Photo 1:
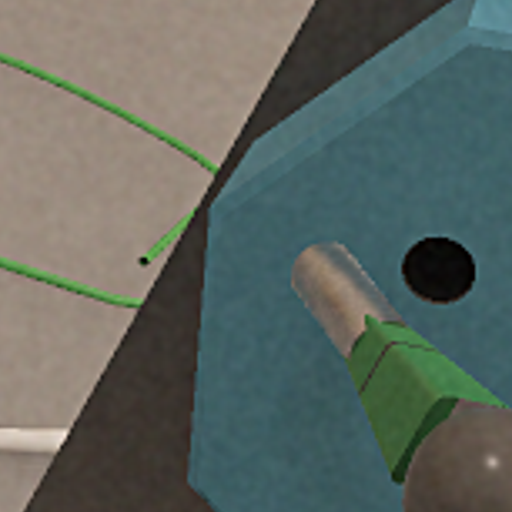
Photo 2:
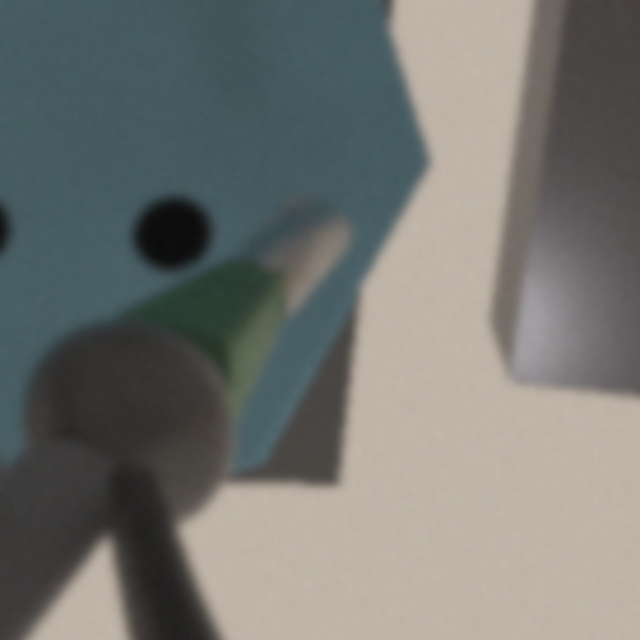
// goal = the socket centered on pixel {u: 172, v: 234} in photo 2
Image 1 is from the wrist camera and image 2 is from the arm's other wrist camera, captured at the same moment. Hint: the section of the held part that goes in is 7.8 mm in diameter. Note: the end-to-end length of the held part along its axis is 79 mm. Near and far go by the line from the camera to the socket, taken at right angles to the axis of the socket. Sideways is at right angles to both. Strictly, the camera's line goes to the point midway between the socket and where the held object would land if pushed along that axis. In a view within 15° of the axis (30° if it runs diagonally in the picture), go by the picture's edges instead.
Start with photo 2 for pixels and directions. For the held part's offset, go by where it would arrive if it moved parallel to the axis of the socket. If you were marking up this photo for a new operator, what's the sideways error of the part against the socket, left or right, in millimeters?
Right, 13.1 mm
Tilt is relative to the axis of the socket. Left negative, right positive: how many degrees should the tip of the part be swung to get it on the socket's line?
-31°
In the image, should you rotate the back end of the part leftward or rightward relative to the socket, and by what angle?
Rightward, 31°
